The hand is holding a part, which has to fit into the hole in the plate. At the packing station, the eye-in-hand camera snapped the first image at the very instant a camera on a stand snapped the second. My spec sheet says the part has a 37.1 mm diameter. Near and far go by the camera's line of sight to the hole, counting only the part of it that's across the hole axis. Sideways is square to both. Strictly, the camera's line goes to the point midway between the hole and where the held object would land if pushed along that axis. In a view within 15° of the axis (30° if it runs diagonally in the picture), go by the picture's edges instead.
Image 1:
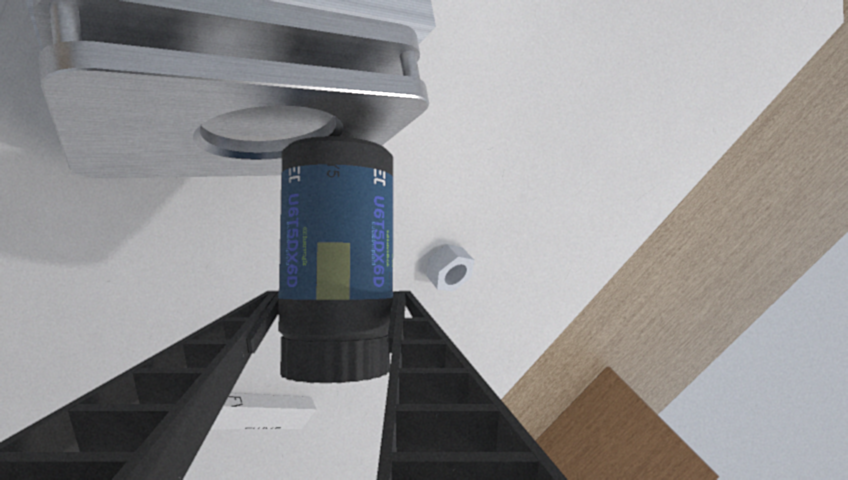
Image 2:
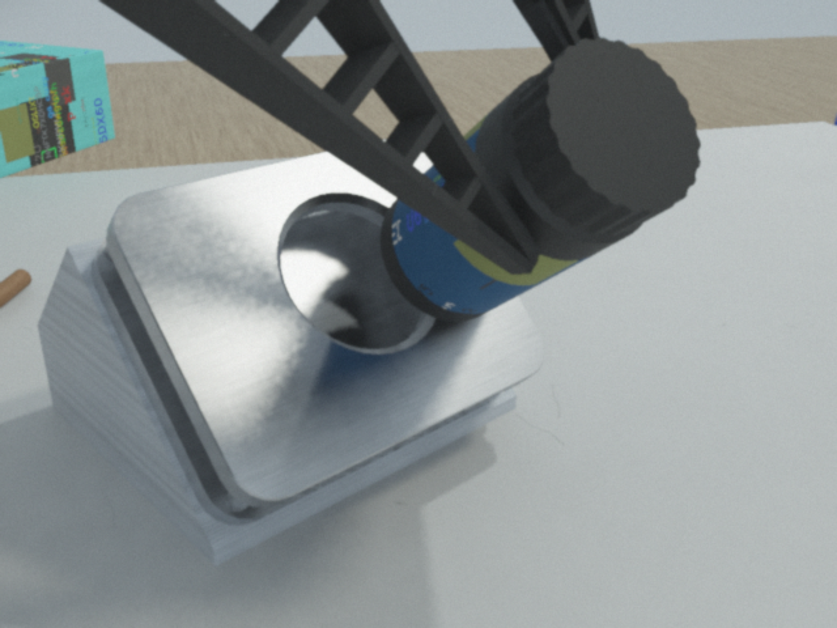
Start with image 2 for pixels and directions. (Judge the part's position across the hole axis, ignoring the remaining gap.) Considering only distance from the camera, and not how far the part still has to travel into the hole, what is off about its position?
It is too far from the camera
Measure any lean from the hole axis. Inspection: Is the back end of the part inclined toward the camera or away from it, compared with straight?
The back end is inclined 9° toward the camera.
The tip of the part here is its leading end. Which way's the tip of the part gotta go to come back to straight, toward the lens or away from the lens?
Toward
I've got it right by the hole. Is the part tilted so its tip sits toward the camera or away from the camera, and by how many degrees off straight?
Tip away from the camera, 9°
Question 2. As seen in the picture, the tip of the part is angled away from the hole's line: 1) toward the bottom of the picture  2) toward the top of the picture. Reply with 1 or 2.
2
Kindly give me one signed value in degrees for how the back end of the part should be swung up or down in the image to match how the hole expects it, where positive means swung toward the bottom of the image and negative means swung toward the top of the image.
-4°
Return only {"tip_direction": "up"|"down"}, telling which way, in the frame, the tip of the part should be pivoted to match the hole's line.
{"tip_direction": "down"}
